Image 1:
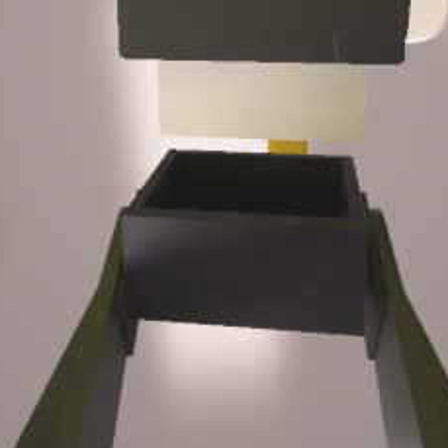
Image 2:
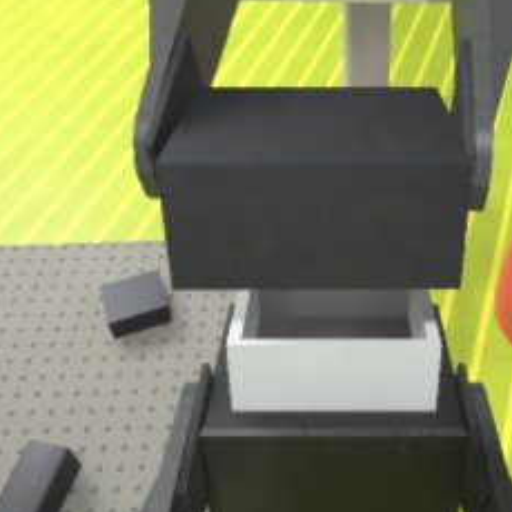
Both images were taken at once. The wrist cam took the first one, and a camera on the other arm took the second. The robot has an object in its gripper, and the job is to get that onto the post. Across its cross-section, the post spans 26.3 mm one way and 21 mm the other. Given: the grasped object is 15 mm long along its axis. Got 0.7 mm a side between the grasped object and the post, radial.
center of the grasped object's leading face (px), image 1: (251, 180)
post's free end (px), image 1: (265, 116)
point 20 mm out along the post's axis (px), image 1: (264, 244)
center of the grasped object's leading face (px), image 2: (318, 233)
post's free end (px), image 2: (333, 296)
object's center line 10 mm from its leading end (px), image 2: (317, 161)
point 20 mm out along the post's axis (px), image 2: (333, 160)
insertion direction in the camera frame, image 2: [0.00, 0.88, 0.47]
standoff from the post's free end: 10.2 mm
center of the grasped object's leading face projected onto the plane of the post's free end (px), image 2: (319, 299)
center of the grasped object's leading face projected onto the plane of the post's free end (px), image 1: (252, 115)
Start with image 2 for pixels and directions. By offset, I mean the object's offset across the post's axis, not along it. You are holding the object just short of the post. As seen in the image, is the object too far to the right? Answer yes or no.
No
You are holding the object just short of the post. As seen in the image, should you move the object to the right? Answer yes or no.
Yes
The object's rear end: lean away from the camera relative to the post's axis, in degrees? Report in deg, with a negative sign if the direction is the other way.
0
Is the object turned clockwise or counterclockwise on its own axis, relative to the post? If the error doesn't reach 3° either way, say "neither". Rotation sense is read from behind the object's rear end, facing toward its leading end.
neither
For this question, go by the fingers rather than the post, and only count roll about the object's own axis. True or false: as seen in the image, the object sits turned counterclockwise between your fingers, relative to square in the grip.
True
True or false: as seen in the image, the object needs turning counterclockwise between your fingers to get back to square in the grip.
False
